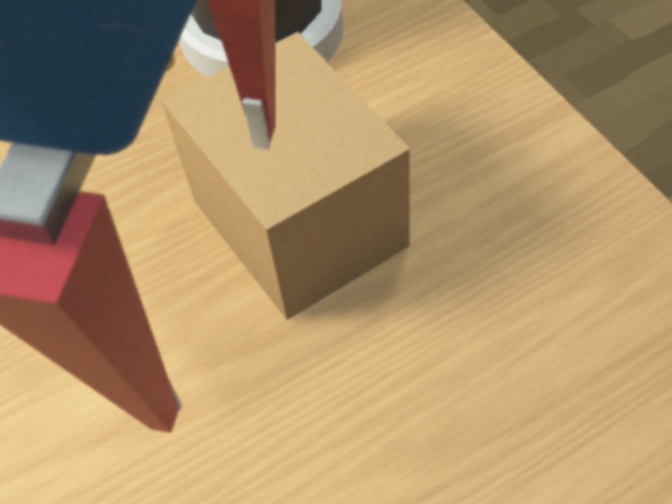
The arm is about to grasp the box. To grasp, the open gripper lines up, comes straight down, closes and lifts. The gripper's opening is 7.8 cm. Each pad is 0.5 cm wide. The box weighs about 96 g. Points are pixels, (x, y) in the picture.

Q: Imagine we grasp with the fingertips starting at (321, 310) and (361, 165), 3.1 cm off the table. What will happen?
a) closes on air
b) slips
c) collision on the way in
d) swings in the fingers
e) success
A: c
